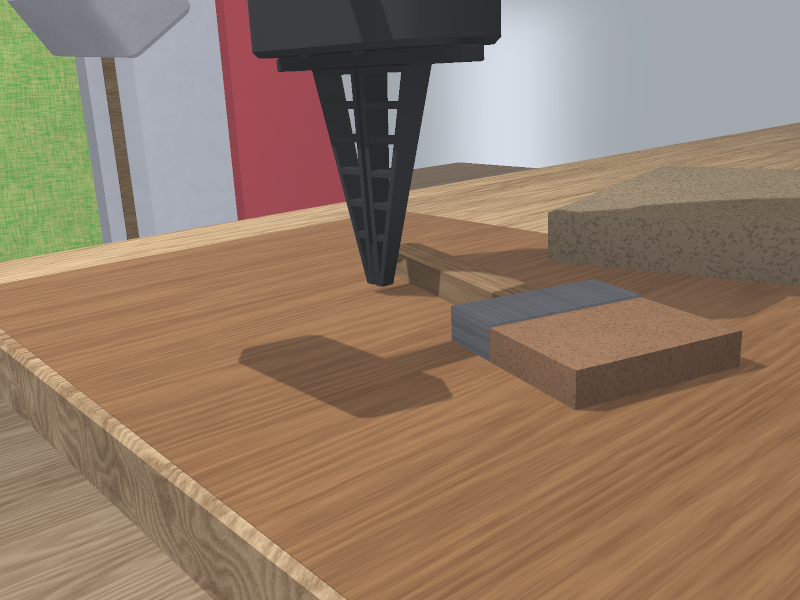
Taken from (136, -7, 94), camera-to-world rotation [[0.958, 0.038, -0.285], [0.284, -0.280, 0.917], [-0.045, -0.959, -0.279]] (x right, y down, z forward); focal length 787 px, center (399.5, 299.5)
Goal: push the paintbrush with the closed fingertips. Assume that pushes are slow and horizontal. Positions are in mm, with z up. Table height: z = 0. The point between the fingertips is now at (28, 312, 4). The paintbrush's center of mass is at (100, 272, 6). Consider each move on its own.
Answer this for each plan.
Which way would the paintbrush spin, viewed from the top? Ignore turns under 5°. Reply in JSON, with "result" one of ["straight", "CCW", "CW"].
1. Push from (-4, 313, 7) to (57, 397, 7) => {"result": "CW"}
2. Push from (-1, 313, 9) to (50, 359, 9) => {"result": "CW"}
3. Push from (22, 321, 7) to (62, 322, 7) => {"result": "CW"}
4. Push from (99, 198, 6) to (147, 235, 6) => {"result": "CCW"}
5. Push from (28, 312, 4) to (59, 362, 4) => {"result": "CW"}
